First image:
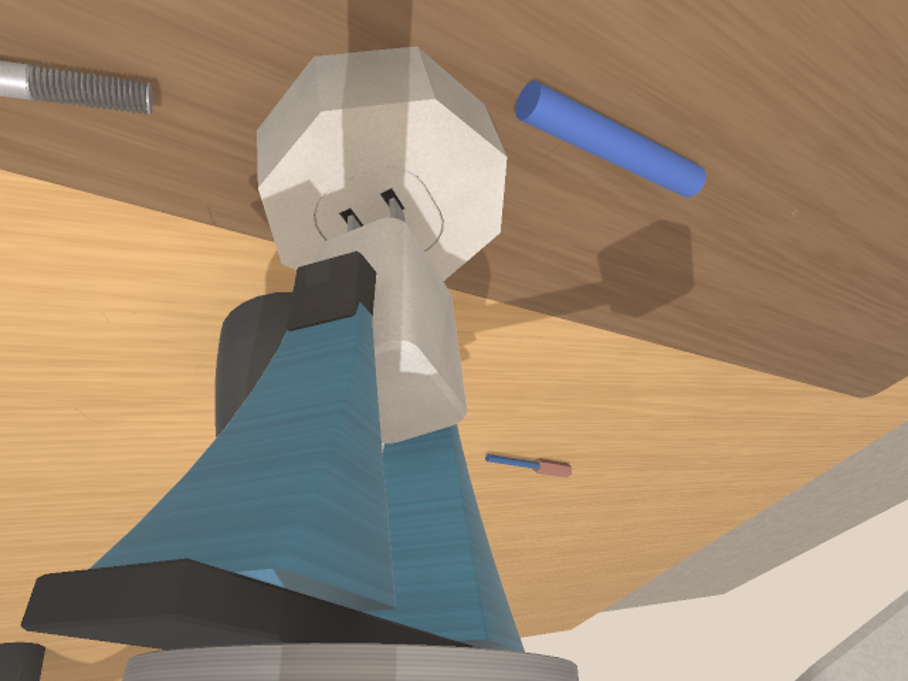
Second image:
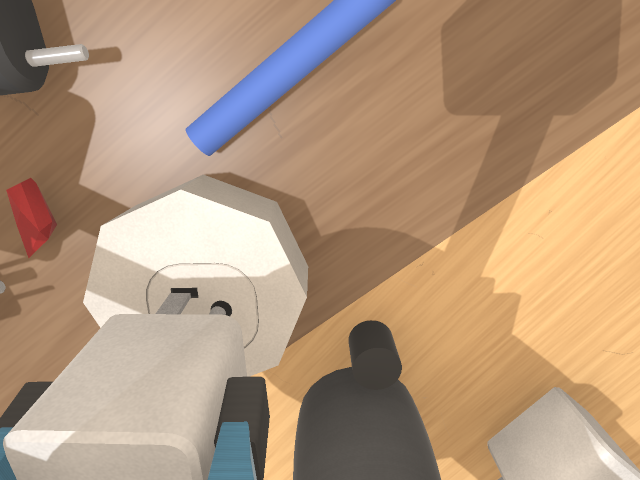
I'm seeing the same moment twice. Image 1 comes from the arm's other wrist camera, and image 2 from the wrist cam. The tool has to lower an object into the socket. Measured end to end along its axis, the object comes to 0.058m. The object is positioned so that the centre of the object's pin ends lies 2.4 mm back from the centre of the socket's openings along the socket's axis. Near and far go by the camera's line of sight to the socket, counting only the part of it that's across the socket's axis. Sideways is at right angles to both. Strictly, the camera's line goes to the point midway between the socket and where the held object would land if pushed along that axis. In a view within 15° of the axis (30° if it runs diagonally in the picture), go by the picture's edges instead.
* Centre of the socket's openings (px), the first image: (381, 223)
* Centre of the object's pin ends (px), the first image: (384, 227)
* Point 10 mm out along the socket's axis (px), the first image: (385, 247)
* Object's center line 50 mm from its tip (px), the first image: (391, 371)
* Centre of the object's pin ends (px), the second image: (200, 311)
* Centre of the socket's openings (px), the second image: (203, 310)
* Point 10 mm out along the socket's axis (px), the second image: (194, 326)
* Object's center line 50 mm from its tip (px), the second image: (125, 448)
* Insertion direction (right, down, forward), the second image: [-0.01, -0.32, 0.95]
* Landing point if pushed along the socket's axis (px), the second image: (202, 308)
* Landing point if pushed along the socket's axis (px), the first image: (383, 221)
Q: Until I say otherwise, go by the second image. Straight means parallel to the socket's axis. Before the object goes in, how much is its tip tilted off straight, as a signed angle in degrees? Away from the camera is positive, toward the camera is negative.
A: -6°
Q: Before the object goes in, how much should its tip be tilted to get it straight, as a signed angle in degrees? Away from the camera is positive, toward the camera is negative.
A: +6°
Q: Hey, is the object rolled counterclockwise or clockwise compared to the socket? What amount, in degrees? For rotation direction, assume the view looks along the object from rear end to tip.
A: 0 degrees
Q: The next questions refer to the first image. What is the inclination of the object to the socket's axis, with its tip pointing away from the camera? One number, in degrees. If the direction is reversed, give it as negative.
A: 1
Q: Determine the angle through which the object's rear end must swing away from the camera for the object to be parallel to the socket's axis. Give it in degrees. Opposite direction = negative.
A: 1
